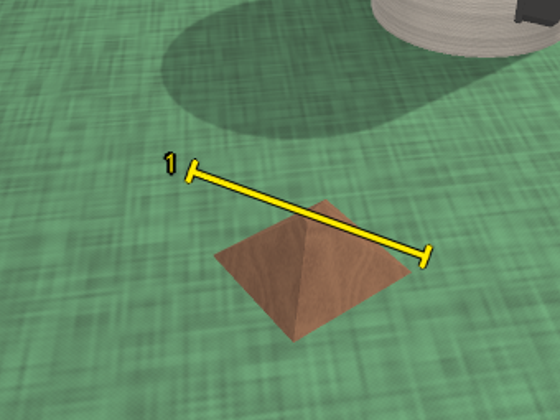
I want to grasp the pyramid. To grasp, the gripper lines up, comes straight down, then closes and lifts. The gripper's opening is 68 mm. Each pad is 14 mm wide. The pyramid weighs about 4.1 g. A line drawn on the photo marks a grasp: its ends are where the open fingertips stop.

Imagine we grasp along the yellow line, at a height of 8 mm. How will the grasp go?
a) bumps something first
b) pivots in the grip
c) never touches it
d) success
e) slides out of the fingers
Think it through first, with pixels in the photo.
Open fingertips: (191, 171) and (425, 256)
Way in: clear.
The fingers overlap it by 7 mm from their tips.
They meet a corner or a slope.
That's too steep for friction to hold.
Answer: e
